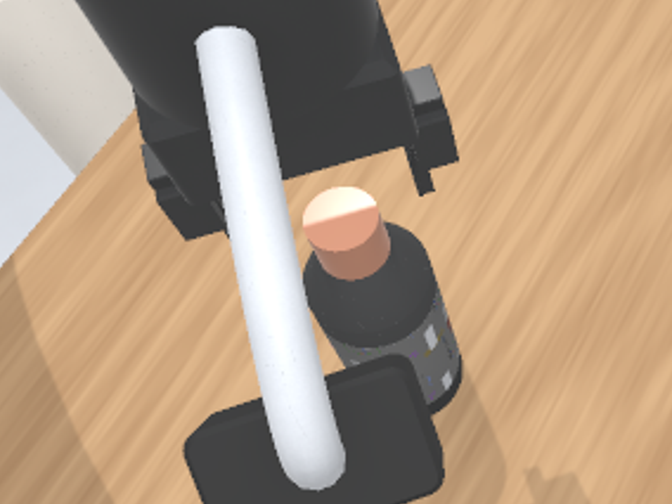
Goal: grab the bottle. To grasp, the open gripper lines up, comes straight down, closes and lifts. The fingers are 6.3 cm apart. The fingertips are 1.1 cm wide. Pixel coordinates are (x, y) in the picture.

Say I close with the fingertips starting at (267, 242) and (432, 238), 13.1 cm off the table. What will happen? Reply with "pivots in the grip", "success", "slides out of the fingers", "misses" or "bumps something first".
success
